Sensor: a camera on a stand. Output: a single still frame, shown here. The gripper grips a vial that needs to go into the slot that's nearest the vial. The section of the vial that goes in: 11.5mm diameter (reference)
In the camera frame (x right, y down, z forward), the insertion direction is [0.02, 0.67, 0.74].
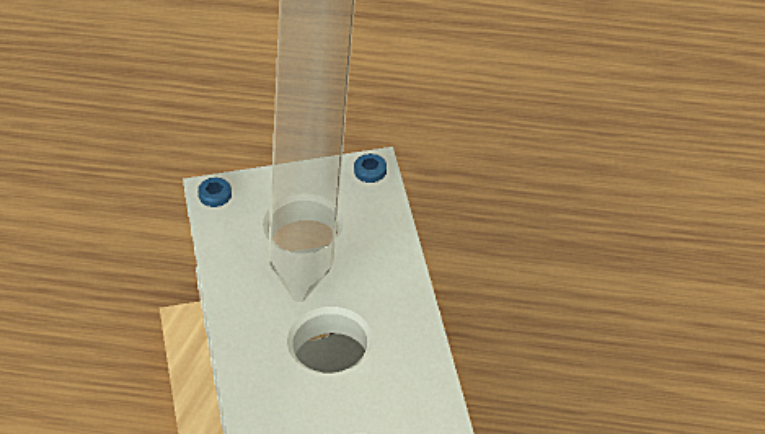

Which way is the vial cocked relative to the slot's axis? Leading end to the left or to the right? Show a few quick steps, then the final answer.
Leading end at [298, 296]
50 mm back along its center line: [311, 91]
If it were straight, that would be at [283, 94]
The difference has a component of 28.8 px to the right
At about 6.29 px/mm, that's 28.8 / 6.29 = 4.6 mm
Its back end leans asin(4.6 / 50) = 5° that way, so its leading end points to the left
Answer: left
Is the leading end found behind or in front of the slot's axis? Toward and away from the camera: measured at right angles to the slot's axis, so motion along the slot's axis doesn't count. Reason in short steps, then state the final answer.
Leading end at [298, 296], slot at [329, 339]
Gap along the axis ≈ 3.0 mm
Pushed straight in, it lands at [299, 306]
Its miss has a component of 35.1 px away from the viewer
Scale that way ≈ 4.36 px/mm
Offset = 35.1 / 4.36 = 8.1 mm
Answer: behind
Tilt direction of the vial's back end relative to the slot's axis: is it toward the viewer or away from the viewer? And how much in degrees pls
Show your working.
If it were straight, the vial would be seen about 40° from end-on
It's seen about 41° from end-on
Its back end leans 41 - 40 = 1° away from the viewer, so its leading end points toward the viewer
Answer: away, 1°
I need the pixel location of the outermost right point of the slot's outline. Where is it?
[367, 336]
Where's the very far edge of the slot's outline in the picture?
[327, 310]
